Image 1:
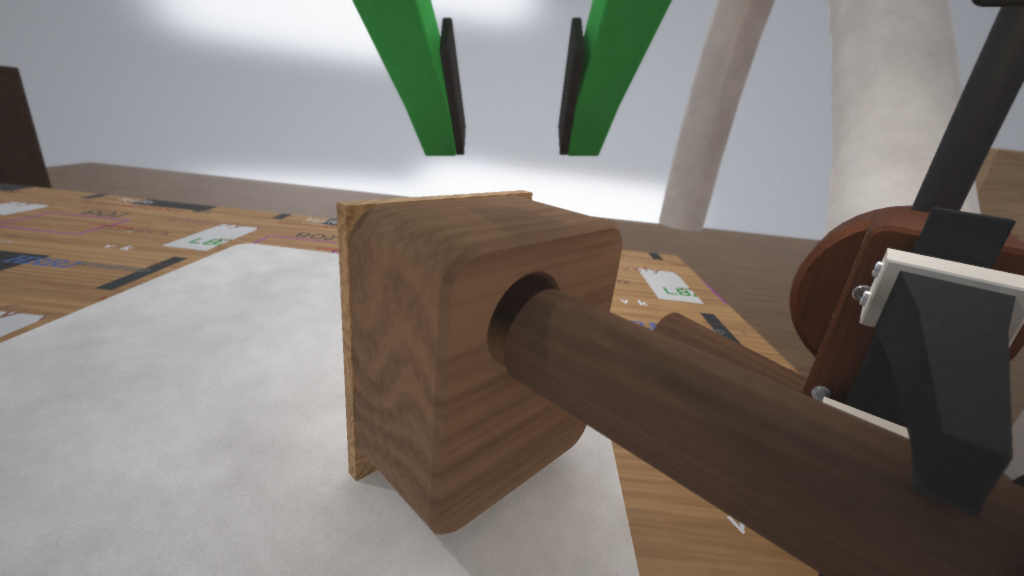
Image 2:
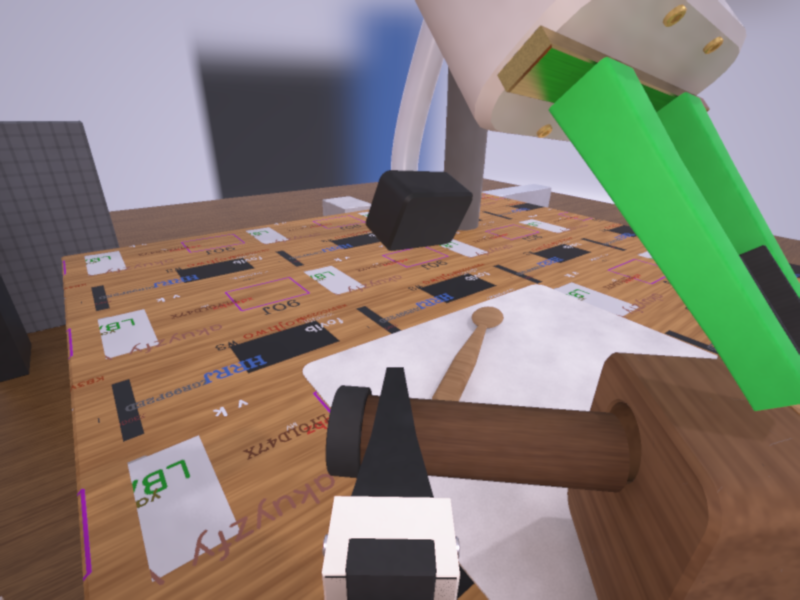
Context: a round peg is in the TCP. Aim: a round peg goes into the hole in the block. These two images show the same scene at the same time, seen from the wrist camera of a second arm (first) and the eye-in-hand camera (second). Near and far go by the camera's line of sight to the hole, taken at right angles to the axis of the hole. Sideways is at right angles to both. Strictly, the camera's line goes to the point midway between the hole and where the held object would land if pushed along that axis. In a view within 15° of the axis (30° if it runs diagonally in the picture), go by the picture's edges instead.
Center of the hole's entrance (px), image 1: [526, 322]
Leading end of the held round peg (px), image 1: [539, 335]
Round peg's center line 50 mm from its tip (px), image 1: [726, 433]
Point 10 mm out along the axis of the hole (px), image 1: [555, 336]
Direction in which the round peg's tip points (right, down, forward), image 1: [-0.71, -0.32, 0.63]
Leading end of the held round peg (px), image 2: [610, 451]
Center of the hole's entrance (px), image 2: [620, 440]
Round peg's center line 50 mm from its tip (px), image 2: [468, 439]
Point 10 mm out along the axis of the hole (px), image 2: [591, 438]
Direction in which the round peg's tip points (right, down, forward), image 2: [1.00, 0.06, -0.07]
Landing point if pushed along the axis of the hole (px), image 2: [620, 451]
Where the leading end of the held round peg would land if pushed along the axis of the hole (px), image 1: [530, 330]

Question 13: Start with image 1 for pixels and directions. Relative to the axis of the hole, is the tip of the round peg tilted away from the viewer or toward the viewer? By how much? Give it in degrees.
0°

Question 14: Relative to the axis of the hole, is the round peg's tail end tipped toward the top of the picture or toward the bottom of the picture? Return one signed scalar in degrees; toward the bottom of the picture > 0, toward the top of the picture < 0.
0

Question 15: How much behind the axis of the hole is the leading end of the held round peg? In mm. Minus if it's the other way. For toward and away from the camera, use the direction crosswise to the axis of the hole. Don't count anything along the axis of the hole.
3.7

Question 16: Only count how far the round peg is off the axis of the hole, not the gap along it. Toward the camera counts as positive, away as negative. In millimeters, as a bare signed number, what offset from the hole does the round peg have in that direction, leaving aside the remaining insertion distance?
-3.7
